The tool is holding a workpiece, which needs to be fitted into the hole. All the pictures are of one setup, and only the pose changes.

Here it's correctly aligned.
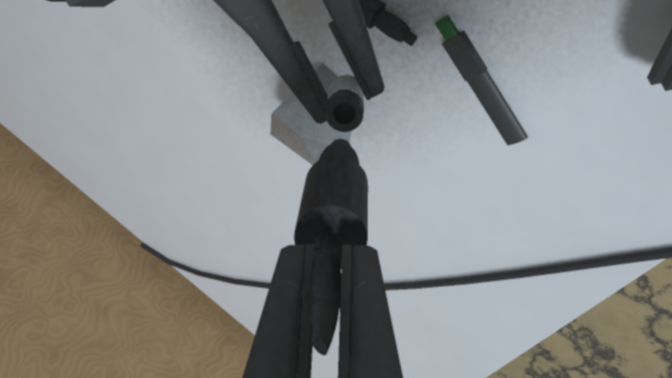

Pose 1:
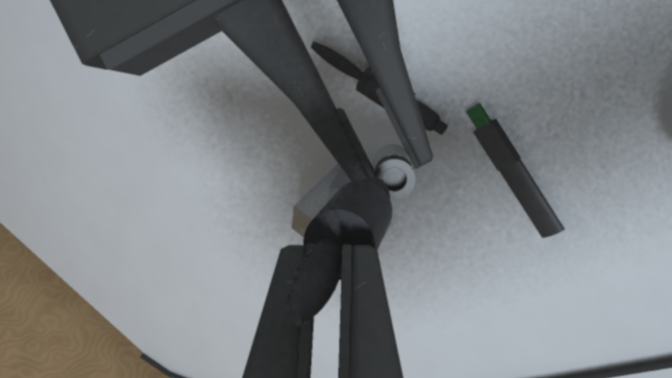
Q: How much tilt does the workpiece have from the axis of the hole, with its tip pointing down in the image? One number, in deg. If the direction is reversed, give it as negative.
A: 0.9
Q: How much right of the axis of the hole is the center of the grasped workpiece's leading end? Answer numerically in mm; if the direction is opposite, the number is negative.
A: -5
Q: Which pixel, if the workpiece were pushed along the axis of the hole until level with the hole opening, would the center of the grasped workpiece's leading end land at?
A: [375, 178]
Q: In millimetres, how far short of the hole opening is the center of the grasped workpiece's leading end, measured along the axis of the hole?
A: Unclear when looking along the axis: roughly 0 to 15 mm. A side view would help.

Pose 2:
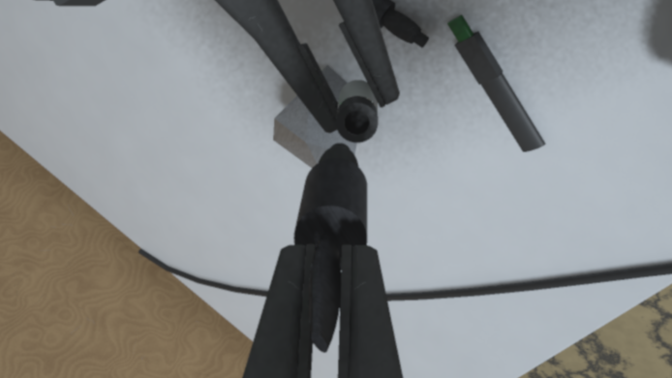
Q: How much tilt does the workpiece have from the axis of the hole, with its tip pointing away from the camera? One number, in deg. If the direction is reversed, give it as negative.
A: 1.2
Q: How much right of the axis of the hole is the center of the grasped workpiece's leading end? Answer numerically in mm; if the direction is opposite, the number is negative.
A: -4
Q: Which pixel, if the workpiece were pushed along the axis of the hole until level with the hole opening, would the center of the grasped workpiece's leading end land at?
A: [341, 138]
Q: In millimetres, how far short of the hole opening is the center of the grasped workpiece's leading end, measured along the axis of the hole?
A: 11 mm

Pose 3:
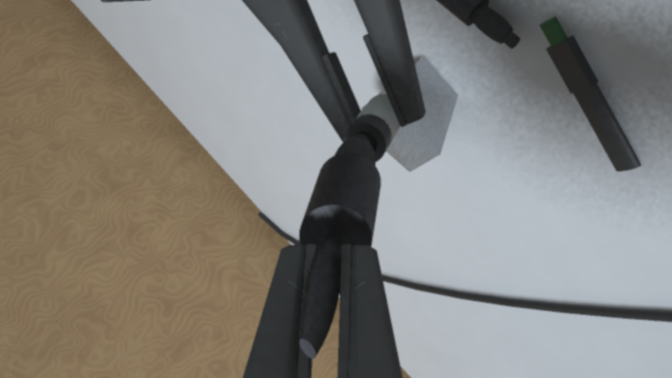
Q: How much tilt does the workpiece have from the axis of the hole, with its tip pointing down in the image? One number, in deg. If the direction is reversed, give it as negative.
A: 1.4
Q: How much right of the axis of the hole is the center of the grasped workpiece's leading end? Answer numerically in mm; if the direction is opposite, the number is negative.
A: -1
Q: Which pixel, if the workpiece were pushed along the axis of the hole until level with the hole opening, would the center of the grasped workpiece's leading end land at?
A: [359, 143]
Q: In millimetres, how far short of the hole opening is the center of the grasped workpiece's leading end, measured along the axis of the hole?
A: 1 mm

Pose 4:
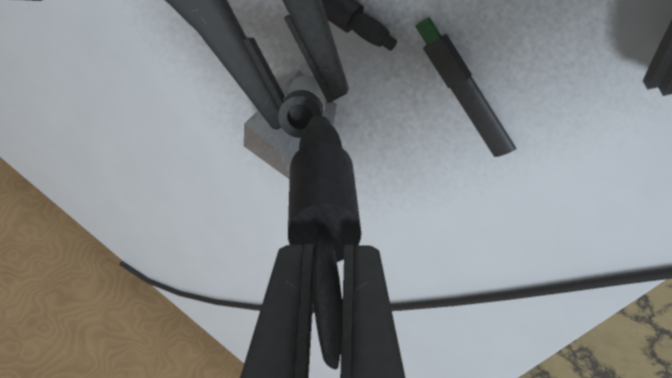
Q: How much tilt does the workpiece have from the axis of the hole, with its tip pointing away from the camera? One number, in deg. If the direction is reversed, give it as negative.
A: -6.7
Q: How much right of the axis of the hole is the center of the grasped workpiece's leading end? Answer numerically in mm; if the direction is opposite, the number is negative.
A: 6
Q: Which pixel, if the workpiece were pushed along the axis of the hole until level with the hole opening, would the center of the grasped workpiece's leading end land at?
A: [321, 118]
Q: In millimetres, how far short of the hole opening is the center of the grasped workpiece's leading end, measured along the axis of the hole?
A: 6 mm

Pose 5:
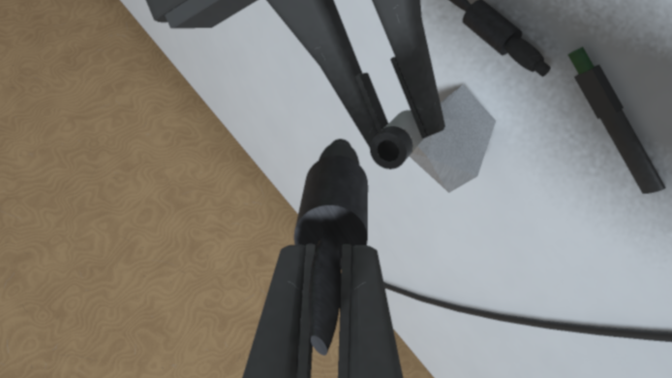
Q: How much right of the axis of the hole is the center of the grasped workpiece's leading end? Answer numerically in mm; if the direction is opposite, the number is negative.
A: -4
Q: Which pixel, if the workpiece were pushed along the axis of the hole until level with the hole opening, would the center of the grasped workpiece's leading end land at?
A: [374, 118]
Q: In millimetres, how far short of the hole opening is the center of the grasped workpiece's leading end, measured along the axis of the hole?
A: 27 mm

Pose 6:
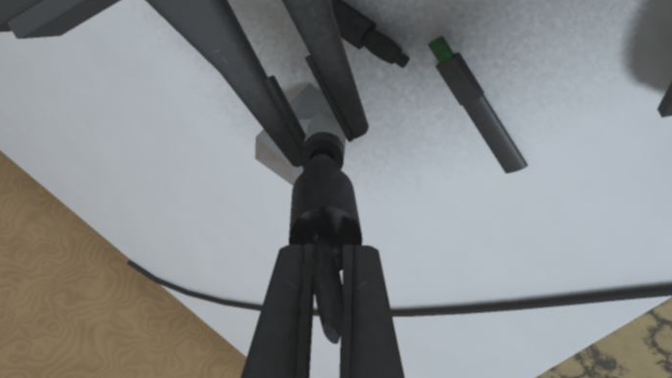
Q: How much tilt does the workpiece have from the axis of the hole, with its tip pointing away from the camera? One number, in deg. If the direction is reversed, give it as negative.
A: 5.3
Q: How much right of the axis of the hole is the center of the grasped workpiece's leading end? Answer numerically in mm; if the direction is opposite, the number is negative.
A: 0
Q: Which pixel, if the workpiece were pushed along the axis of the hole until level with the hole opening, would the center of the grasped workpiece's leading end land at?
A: [322, 159]
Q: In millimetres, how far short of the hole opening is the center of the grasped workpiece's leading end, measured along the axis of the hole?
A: 3 mm

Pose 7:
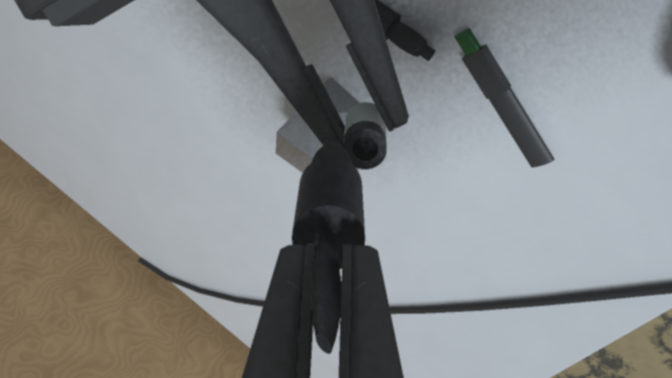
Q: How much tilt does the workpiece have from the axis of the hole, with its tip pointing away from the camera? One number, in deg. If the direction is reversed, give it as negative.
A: 0.8
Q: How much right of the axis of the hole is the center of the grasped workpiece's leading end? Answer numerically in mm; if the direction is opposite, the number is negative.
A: -9
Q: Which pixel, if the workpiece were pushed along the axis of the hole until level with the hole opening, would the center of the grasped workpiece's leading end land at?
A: [332, 149]
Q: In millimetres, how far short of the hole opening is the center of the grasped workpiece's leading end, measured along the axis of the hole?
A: 1 mm
